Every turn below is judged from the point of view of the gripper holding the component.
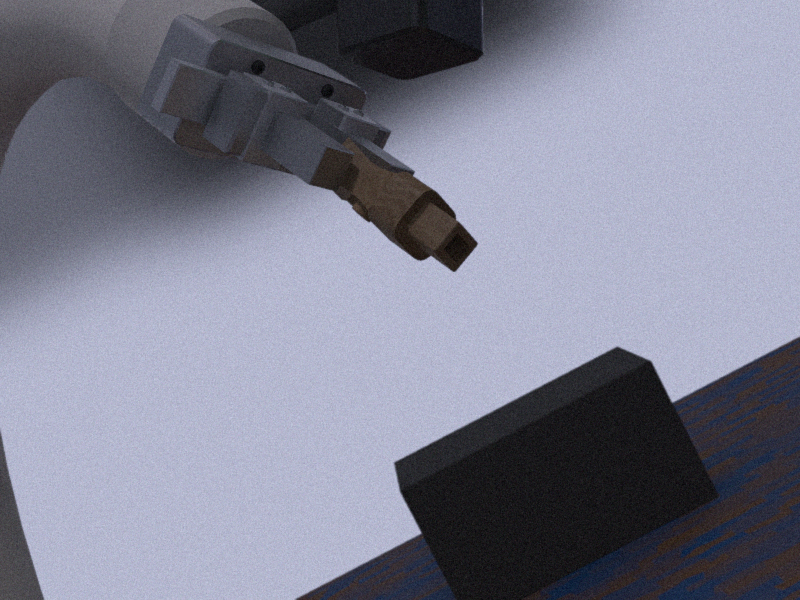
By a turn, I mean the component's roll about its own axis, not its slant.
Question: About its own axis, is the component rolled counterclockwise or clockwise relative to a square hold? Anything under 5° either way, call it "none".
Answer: counterclockwise

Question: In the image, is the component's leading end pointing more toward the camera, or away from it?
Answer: toward

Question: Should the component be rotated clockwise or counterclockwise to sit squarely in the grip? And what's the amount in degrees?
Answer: clockwise, 21°
